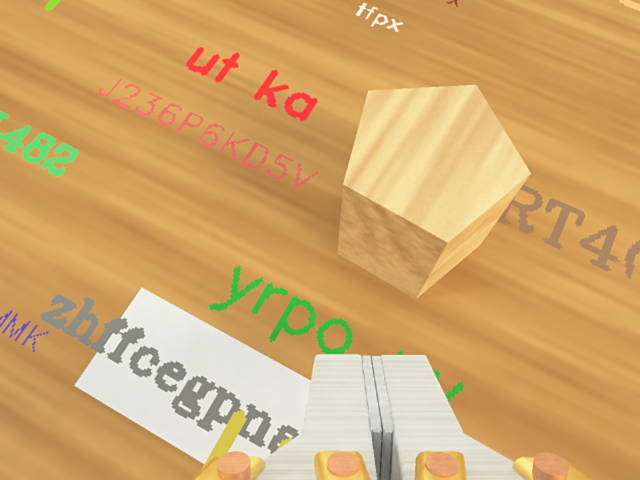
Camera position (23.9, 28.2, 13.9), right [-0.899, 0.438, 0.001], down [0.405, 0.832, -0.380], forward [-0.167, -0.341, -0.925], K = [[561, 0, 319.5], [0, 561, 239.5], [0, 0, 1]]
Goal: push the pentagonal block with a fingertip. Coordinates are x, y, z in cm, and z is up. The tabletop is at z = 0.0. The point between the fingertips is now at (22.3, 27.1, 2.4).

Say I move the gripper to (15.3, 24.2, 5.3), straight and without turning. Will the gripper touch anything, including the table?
Yes.

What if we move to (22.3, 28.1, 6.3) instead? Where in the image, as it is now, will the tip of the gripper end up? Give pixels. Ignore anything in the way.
(429, 407)

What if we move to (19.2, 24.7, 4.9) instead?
(466, 168)

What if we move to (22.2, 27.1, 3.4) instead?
(377, 371)

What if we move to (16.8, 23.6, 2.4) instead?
(504, 142)
